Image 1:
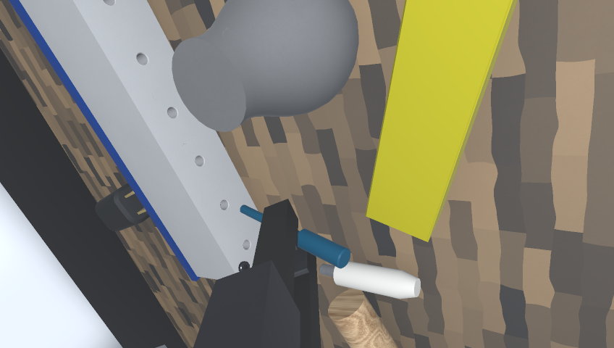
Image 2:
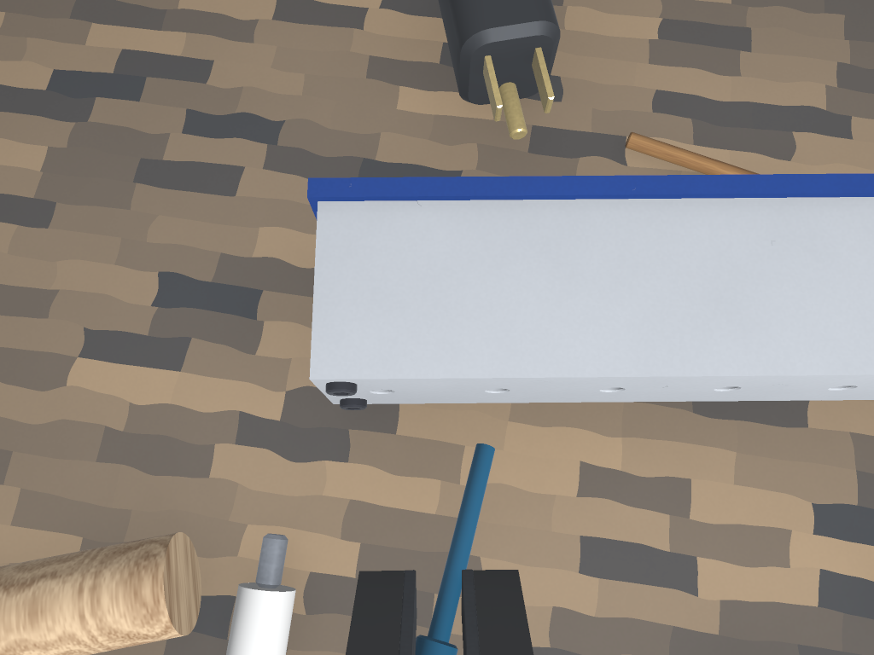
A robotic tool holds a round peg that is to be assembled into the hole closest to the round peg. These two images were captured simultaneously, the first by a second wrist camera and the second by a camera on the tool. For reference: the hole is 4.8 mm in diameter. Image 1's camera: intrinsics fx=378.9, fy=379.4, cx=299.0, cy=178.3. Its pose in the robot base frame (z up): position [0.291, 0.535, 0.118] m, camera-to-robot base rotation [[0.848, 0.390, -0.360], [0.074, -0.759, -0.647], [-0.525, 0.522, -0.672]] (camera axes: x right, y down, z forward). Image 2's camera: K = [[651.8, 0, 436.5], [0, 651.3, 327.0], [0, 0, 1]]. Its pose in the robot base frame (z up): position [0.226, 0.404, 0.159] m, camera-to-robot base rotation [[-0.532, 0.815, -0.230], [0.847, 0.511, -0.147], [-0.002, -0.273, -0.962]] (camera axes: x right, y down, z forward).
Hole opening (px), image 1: [224, 204]
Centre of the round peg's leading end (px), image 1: [243, 208]
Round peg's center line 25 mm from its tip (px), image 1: [279, 226]
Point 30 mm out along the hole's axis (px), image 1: [267, 202]
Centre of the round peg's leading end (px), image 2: [485, 447]
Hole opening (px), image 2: [497, 390]
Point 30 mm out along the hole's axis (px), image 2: [502, 535]
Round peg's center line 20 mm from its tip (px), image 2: [462, 541]
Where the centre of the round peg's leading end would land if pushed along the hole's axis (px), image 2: [484, 390]
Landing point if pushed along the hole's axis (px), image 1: [227, 209]

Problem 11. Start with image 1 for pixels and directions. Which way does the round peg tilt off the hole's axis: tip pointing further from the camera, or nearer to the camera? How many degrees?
1 degree further

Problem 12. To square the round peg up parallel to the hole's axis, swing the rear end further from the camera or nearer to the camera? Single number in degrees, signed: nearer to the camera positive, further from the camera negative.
-1

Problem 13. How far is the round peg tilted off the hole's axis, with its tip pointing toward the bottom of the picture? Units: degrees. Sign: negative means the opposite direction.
-19

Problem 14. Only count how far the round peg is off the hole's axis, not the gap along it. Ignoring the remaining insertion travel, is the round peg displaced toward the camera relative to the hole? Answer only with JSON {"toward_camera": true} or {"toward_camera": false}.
{"toward_camera": false}

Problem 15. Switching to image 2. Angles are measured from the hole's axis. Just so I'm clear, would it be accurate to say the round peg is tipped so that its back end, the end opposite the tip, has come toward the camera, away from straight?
Yes
